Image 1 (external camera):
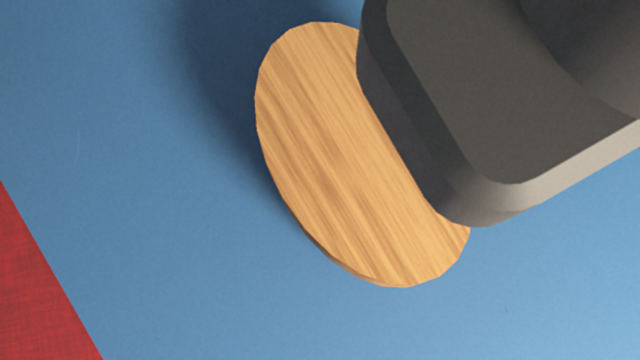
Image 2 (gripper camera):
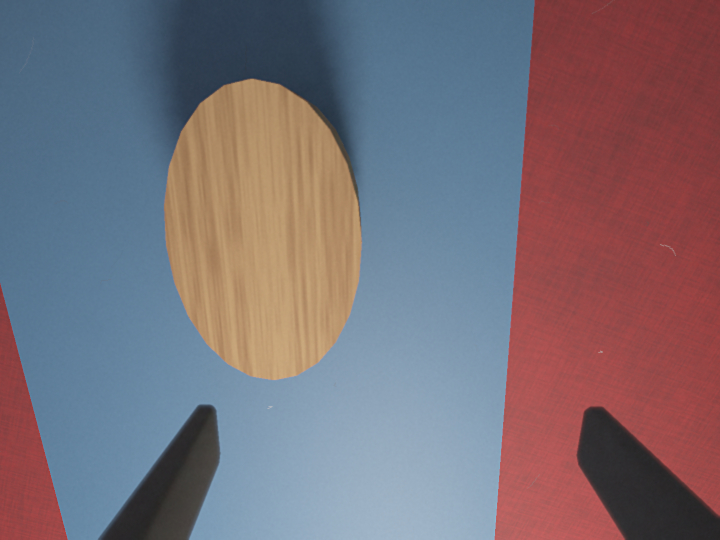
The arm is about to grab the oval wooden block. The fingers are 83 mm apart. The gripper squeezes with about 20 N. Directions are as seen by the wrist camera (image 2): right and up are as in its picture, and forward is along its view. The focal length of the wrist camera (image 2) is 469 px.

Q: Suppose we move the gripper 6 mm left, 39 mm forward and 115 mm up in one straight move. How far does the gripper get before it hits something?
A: All the way

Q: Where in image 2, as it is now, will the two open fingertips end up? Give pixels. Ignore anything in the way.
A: [237, 21] and [502, 24]

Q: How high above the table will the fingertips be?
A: 53 mm

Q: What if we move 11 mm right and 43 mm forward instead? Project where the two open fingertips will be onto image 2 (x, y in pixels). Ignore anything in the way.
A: [294, 385] and [552, 386]

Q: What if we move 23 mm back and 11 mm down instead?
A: [179, 537] and [640, 539]

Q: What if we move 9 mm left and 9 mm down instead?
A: [178, 472] and [540, 473]

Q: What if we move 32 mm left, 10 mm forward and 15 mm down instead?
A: [103, 480] and [435, 481]
